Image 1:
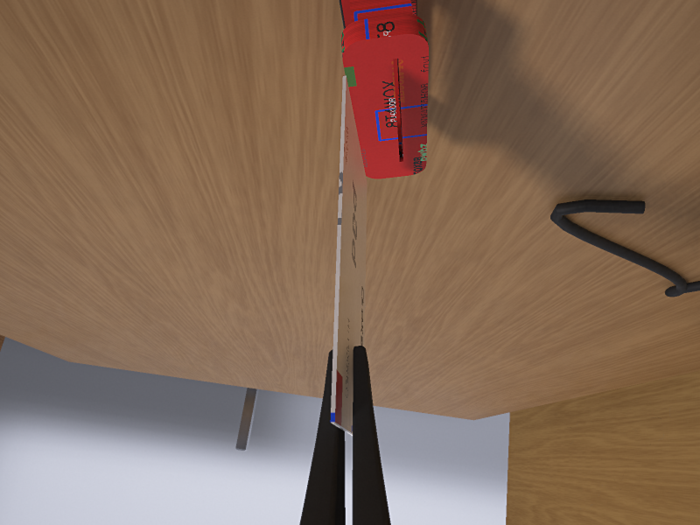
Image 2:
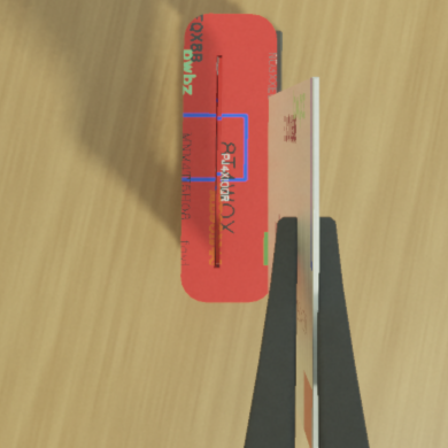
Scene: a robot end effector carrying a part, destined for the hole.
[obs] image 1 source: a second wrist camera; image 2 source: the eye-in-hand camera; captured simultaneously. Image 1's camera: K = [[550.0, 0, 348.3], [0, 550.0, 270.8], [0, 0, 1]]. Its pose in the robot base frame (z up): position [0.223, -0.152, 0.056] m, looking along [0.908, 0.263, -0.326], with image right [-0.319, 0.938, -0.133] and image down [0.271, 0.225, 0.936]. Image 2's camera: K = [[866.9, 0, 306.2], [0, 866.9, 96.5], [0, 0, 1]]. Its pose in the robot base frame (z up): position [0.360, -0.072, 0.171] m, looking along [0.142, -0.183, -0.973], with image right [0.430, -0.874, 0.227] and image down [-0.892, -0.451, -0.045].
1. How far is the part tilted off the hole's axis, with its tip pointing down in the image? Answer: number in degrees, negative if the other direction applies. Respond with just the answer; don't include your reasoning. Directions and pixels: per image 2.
-1

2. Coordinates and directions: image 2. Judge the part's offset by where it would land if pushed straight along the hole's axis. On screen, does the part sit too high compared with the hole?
No

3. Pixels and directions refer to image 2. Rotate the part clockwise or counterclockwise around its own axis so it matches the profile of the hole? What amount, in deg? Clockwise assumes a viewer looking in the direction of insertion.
0°

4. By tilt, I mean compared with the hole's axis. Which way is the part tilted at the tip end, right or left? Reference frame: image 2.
Left

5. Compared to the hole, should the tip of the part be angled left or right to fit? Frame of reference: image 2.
Right.

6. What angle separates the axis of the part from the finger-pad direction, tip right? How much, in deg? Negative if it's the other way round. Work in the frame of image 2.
-7
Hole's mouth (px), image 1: [399, 117]
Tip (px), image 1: [356, 136]
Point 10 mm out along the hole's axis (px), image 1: [402, 143]
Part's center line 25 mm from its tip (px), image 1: [354, 211]
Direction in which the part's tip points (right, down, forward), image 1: [0.03, -0.94, 0.35]
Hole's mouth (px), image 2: [218, 161]
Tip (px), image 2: [270, 208]
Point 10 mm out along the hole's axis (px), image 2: [215, 162]
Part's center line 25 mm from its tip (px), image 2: [278, 219]
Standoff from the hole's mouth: 13 mm
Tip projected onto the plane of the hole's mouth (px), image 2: [270, 204]
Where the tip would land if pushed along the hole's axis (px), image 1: [353, 101]
